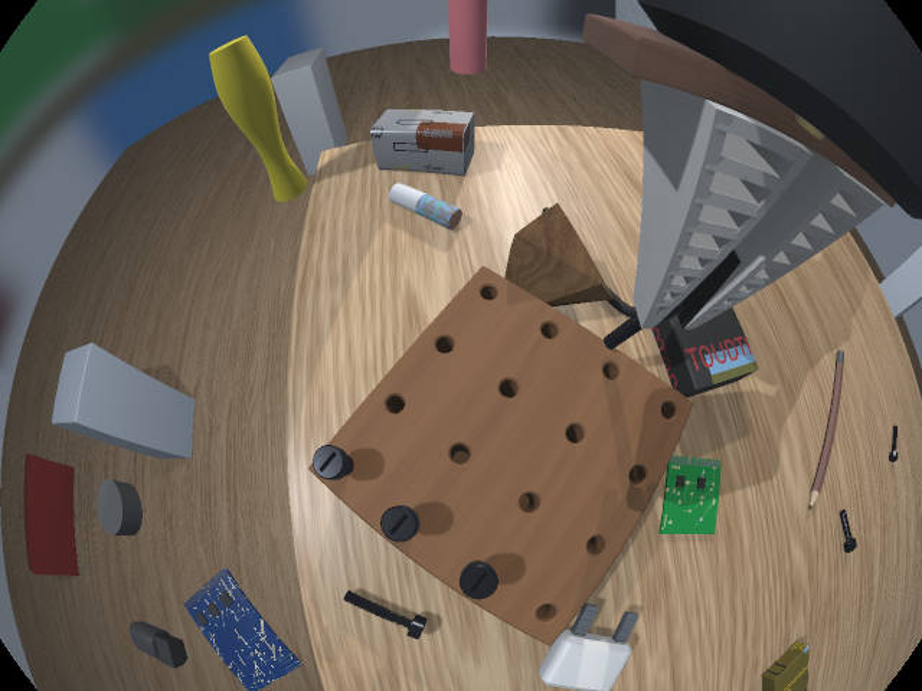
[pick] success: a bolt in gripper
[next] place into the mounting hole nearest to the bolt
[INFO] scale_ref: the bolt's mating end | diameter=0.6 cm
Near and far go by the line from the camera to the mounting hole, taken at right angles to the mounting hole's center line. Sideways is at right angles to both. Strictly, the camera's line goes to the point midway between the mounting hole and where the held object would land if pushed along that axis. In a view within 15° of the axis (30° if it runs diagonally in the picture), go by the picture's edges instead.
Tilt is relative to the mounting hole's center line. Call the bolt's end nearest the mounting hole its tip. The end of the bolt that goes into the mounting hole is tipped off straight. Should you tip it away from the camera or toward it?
away
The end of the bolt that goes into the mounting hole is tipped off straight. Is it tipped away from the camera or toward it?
toward
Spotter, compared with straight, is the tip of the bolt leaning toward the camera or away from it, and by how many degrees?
Toward the camera, 12°
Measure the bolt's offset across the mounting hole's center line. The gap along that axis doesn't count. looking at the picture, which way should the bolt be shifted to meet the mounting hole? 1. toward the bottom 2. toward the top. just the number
1
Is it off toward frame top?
Yes
